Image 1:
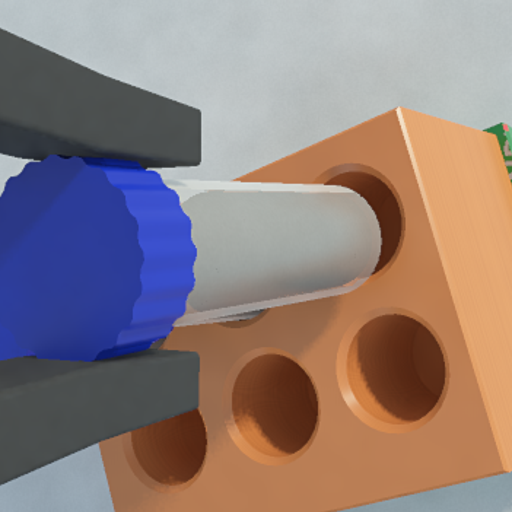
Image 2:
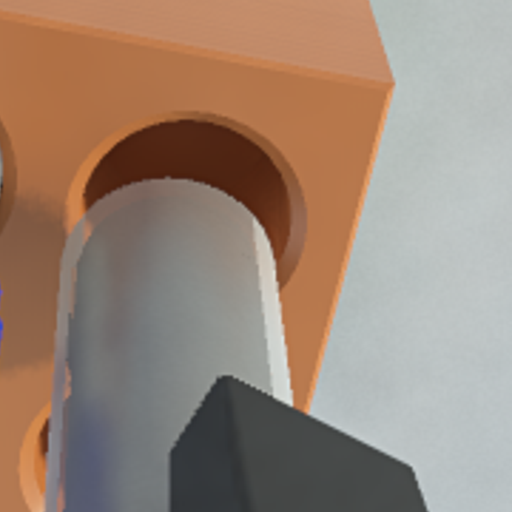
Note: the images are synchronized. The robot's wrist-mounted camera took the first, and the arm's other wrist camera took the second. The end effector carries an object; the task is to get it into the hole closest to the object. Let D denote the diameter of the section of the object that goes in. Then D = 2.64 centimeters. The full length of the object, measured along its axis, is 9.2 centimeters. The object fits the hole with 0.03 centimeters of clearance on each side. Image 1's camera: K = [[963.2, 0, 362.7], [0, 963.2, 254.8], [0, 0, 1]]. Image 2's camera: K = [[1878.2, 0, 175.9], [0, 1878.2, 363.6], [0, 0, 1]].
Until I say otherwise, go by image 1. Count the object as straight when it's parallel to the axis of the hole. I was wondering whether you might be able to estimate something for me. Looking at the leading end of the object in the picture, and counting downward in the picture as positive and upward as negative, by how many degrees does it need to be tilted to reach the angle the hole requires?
+2°

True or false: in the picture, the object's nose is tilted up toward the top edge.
True

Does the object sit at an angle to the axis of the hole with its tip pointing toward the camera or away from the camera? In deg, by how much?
away, 2°

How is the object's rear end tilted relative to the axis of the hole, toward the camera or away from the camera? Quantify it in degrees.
toward, 2°
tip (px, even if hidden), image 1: (333, 240)
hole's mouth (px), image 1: (349, 225)
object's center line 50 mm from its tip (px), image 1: (214, 249)
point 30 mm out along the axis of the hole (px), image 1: (283, 222)
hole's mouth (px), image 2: (185, 225)
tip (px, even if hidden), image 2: (167, 271)
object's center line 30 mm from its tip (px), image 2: (171, 401)
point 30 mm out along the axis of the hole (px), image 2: (187, 334)
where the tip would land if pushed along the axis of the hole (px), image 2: (167, 247)
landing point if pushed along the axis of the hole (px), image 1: (347, 240)
